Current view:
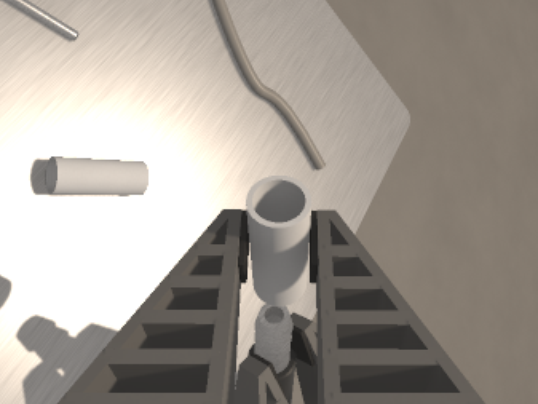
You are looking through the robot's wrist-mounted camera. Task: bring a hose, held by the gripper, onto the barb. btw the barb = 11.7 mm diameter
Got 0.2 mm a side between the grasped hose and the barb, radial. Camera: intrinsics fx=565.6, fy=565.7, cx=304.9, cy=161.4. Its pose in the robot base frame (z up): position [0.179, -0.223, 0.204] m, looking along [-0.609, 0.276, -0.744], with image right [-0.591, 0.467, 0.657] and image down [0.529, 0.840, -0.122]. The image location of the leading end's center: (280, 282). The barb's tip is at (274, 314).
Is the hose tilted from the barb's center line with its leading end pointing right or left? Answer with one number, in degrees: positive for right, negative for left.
2
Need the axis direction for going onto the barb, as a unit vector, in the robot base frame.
[0.00, 0.76, -0.64]
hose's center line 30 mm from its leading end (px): (279, 219)
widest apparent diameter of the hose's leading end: 54 px
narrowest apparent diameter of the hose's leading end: 48 px
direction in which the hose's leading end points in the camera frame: [-0.03, 0.65, 0.76]
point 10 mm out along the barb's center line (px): (275, 296)
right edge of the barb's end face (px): (289, 315)
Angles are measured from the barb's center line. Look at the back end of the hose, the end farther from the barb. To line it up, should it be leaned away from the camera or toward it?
Away
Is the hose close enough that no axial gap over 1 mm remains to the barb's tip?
no
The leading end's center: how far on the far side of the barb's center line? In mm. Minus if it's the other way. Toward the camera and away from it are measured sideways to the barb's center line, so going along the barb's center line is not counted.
0.4
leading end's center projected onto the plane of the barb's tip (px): (278, 313)
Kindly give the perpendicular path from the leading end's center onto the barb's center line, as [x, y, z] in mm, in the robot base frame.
[1.0, -0.4, -0.5]
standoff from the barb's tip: 16.3 mm
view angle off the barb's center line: 31°
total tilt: 6°
